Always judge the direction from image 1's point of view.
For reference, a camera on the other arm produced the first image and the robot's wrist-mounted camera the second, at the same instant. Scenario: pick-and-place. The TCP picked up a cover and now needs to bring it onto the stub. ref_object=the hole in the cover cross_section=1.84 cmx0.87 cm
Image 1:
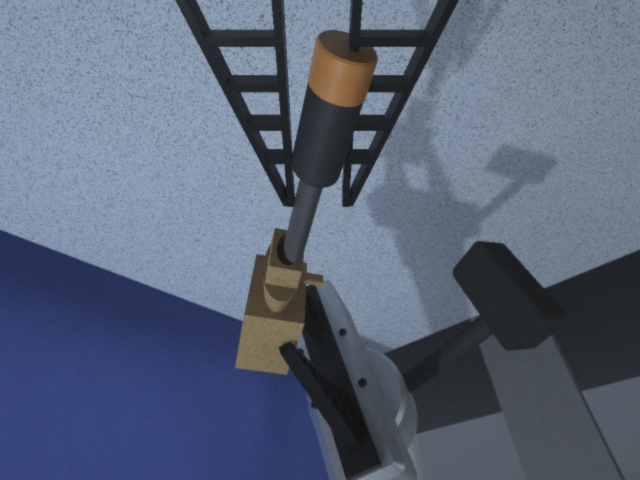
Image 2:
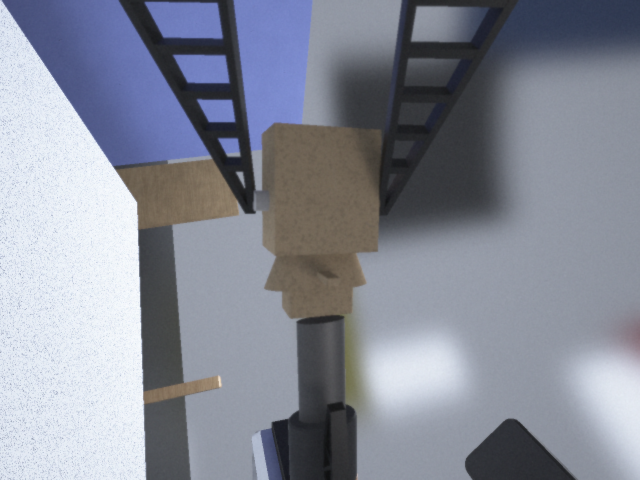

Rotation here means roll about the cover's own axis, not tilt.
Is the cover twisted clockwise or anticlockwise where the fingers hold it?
Clockwise
